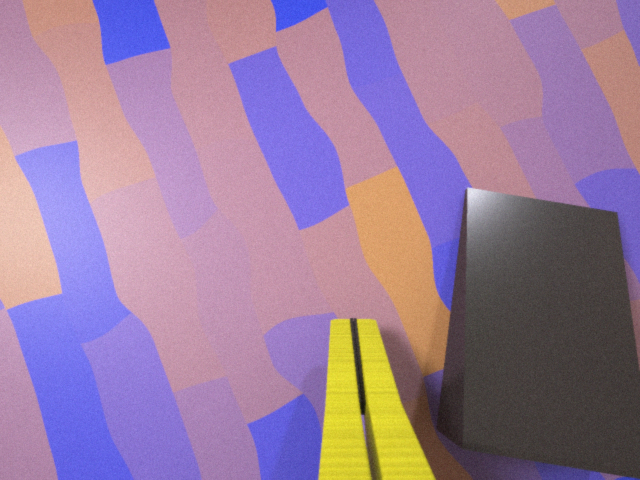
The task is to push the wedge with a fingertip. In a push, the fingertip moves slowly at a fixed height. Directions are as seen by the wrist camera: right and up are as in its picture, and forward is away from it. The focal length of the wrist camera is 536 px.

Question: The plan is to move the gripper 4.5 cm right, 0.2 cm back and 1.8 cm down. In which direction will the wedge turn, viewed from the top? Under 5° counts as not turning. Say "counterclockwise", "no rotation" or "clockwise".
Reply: counterclockwise

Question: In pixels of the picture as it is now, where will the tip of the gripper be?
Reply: (493, 382)

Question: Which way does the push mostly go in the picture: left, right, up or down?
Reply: right

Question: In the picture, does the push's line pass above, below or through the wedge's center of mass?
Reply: Below it

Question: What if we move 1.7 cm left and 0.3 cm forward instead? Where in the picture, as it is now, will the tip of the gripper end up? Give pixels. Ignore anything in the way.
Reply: (300, 322)

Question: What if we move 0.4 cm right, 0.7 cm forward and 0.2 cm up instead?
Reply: (363, 313)
